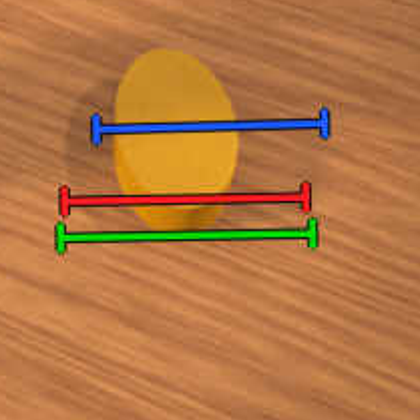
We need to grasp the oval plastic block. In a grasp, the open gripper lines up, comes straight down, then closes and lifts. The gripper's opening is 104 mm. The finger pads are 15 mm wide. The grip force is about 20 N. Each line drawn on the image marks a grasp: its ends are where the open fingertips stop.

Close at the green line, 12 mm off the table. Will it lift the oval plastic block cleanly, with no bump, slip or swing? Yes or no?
No
